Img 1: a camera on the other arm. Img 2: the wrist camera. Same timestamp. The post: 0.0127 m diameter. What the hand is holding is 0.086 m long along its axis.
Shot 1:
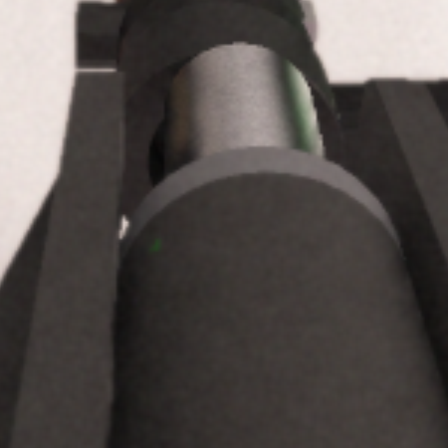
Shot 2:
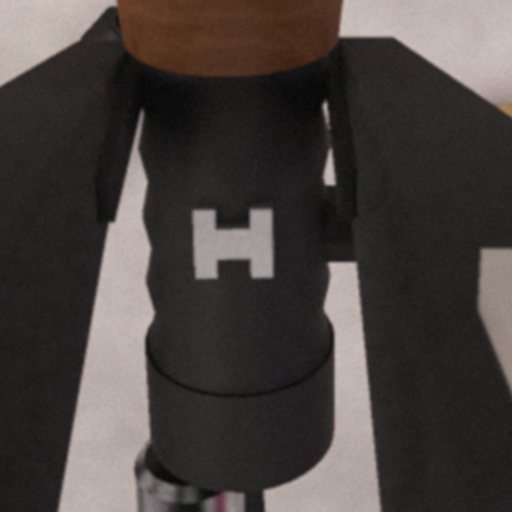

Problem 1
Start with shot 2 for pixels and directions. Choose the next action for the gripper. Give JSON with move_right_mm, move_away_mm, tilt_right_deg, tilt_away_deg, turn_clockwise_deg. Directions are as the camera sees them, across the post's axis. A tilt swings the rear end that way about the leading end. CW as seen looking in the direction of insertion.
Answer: {"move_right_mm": -6.4, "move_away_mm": -0.3, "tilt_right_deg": 0, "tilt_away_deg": 0, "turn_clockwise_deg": 0}
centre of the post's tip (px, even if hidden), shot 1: (237, 108)
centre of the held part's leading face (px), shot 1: (225, 161)
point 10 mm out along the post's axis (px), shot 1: (232, 66)
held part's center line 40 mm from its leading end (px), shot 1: (210, 14)
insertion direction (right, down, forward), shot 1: [0.01, 0.37, -0.93]
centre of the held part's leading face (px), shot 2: (242, 428)
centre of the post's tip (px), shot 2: (188, 454)
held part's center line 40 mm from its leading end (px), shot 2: (234, 116)
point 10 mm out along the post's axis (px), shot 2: (184, 383)
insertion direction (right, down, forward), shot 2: [0.01, 0.94, 0.34]
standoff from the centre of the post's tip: 3 mm
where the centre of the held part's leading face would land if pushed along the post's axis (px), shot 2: (243, 449)
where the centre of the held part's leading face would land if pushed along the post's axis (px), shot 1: (226, 176)
